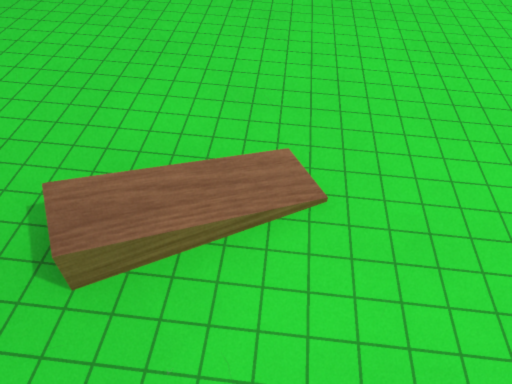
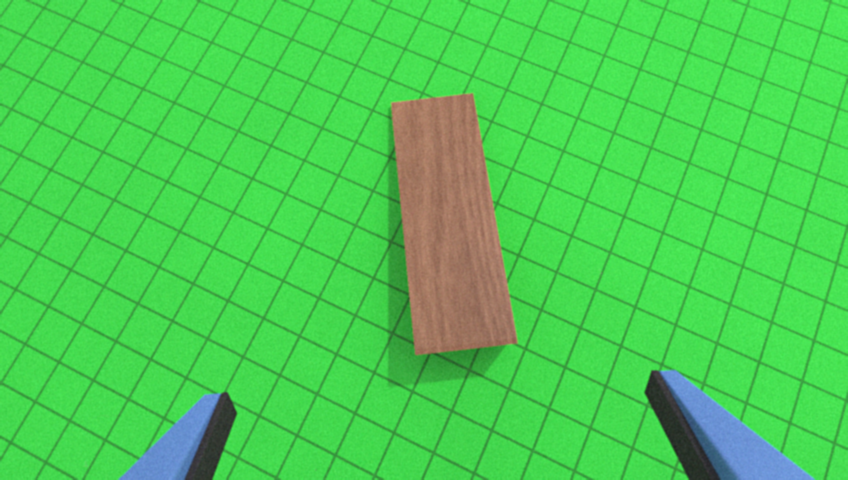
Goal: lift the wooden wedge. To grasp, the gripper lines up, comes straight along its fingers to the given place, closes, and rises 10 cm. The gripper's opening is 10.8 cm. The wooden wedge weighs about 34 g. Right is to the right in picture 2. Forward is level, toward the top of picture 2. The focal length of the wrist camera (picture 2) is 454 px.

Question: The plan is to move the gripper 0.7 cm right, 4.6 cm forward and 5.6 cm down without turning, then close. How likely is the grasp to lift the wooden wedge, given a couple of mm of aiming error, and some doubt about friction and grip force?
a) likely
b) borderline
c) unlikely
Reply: b

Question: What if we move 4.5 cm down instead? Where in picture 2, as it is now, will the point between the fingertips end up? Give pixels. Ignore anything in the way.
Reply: (437, 376)

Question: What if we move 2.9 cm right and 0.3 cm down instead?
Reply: (547, 390)

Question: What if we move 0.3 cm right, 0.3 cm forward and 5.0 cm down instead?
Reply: (446, 367)

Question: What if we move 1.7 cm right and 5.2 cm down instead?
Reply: (483, 374)

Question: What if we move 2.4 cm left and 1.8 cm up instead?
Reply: (332, 401)

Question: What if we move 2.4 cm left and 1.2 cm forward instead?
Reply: (350, 343)

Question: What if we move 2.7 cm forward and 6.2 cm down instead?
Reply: (437, 303)
